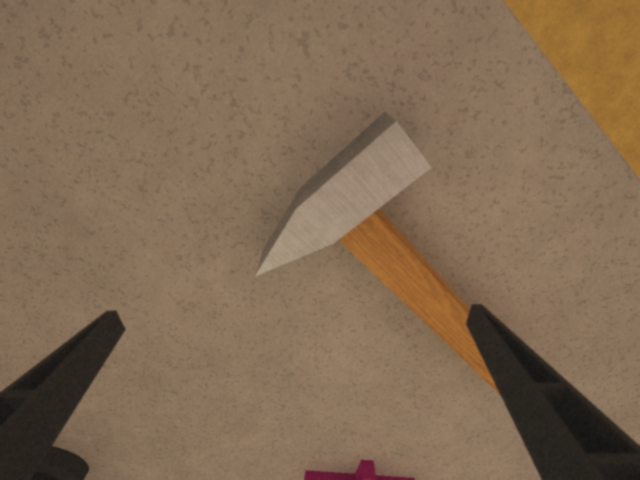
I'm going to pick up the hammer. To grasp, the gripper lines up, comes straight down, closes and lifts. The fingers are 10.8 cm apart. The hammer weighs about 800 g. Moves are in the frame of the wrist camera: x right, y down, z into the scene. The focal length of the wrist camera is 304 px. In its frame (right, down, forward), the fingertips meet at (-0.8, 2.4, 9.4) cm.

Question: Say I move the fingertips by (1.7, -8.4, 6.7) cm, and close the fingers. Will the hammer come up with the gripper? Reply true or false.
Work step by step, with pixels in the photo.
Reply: Open fingertips: (234, 129) and (438, 124)
Their height above the table: 1.5 cm
Way in: clear.
The fingers overlap it by 1.6 cm from their tips.
They meet a corner or a slope.
That's too steep for friction to hold.
Answer: false

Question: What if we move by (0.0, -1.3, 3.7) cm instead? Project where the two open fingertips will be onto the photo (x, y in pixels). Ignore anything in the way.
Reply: (176, 268) and (426, 263)

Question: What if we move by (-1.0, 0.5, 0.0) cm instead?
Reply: (89, 335) and (436, 329)

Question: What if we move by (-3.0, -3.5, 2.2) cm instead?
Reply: (80, 215) and (360, 209)

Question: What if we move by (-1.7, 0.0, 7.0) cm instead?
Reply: (173, 286) and (372, 282)
